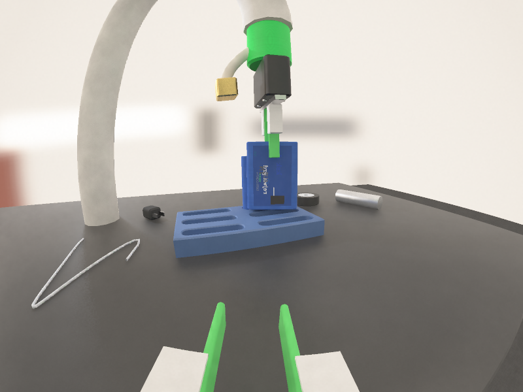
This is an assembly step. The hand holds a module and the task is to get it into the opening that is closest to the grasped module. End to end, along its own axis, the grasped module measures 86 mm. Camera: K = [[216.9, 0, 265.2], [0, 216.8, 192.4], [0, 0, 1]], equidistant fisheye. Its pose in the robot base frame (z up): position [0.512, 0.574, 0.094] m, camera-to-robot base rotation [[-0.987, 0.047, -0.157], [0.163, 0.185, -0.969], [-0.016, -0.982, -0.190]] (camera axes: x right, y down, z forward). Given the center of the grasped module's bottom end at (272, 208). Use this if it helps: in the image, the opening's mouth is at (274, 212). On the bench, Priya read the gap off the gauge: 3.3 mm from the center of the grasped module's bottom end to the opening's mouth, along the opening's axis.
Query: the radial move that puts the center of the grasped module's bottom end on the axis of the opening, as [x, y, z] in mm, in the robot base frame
[-1.6, 7.9, 0.0]
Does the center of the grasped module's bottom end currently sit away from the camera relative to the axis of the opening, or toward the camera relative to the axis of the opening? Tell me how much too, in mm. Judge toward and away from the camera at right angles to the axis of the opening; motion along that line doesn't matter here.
Hard to tell from this view: somewhere between 3.0 mm away and 23.0 mm away. I'd look again from closer, or from another side.
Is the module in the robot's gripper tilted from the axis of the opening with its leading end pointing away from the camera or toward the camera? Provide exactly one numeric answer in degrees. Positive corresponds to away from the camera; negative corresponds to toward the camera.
-1
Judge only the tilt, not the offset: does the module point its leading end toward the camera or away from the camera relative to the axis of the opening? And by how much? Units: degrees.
1 degree toward
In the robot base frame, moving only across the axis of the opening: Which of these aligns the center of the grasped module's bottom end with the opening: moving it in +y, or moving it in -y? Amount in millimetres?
Unclear from this view: somewhere between 5.0 mm +y and 21.0 mm +y. A closer look or another angle would help.
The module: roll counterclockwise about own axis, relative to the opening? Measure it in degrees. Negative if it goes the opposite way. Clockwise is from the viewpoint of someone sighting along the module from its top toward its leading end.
-20
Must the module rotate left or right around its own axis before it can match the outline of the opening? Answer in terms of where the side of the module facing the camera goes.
right
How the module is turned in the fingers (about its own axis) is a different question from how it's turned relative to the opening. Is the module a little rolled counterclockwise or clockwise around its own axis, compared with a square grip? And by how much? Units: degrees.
12 degrees clockwise
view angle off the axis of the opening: 74 degrees
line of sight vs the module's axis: 76 degrees
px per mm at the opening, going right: 0.8
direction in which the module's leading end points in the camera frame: [0.00, 0.98, 0.18]
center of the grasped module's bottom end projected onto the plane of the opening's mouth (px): (272, 210)
